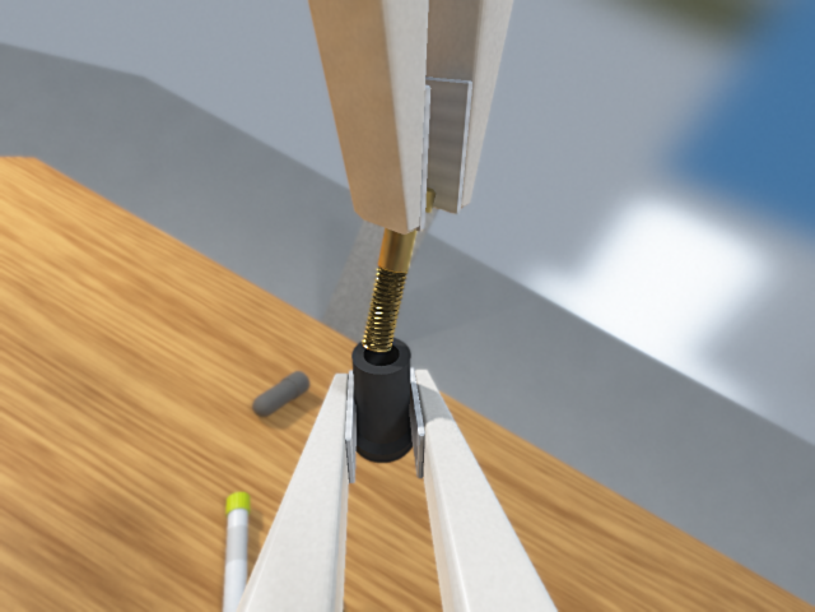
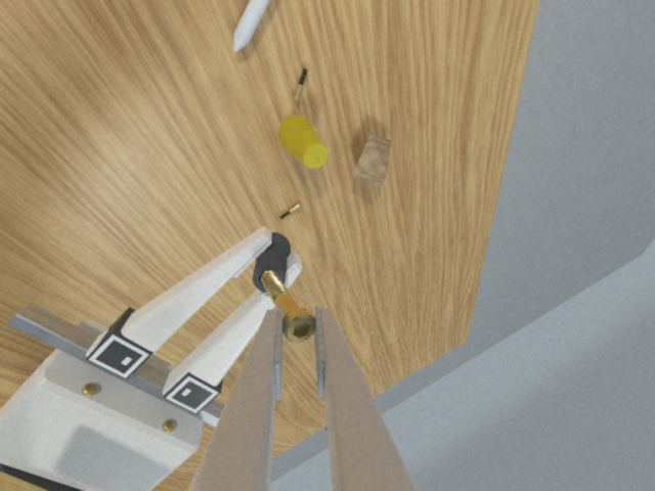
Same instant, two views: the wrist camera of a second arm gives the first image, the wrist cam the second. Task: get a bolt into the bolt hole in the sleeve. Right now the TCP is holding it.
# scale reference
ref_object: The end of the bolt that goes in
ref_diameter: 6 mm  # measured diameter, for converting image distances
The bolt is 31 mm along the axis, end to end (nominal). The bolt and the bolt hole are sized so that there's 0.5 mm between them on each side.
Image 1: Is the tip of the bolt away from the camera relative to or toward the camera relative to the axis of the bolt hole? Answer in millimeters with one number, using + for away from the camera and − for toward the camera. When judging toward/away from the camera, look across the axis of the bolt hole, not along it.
+1

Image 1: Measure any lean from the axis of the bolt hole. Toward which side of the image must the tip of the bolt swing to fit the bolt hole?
Right

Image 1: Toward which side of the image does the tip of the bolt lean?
Left

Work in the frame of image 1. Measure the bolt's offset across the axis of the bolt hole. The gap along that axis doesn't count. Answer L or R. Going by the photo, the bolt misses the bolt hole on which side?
L

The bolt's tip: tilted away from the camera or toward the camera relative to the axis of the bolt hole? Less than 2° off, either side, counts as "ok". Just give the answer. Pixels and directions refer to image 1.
Toward

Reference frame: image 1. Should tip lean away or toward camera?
away
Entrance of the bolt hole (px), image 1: (381, 354)
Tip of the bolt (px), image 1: (376, 346)
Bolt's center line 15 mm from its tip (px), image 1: (392, 271)
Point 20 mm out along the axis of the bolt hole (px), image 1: (378, 261)
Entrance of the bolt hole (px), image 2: (269, 279)
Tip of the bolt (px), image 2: (268, 277)
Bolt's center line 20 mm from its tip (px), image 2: (288, 308)
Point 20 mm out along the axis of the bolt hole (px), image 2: (264, 315)
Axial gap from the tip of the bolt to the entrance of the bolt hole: 1 mm
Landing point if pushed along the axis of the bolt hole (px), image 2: (269, 275)
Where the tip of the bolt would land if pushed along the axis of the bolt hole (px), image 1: (376, 350)

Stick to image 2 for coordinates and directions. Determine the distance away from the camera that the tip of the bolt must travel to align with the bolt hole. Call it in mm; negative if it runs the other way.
+1

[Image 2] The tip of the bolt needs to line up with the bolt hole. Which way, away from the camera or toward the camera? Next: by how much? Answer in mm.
Away, 1 mm

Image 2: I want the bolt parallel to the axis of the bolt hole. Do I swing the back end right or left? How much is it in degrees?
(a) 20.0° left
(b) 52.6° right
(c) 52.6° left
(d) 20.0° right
a

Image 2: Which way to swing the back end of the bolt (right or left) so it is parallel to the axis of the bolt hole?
Left
